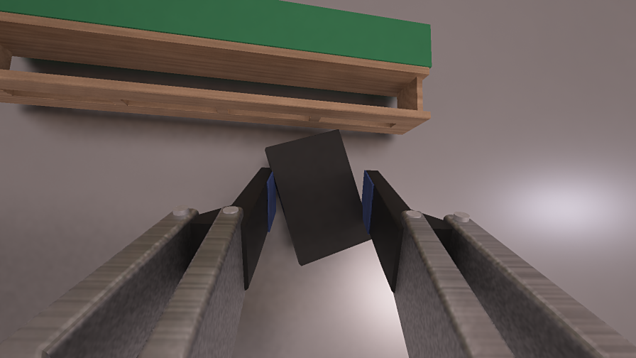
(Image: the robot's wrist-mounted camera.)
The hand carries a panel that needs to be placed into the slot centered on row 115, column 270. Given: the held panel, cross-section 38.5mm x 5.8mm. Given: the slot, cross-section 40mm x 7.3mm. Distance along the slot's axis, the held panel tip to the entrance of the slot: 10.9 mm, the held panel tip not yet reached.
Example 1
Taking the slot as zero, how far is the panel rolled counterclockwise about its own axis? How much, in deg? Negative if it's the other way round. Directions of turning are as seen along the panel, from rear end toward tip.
-3.4
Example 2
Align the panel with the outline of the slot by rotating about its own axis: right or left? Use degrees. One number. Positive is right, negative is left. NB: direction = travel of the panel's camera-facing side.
-3.4
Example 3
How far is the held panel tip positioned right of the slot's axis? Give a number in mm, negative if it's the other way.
+16.4
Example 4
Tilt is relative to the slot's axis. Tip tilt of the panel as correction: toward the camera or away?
As correction, the tip should be tilted 3.6° away from the camera.
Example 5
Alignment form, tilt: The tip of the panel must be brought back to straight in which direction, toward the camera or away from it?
The tip must be brought back 3.6° away from the camera.
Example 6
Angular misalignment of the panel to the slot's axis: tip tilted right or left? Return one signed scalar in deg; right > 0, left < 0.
-18.9
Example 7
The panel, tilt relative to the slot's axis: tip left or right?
Left
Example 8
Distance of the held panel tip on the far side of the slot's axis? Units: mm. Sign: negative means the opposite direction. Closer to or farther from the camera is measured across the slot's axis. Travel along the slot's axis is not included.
+1.4
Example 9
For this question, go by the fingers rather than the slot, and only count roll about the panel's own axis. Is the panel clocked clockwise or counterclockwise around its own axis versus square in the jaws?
Clockwise
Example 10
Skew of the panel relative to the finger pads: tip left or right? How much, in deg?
Left, 18.4°
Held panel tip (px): (302, 139)
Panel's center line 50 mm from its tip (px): (331, 234)
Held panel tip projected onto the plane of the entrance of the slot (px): (303, 118)
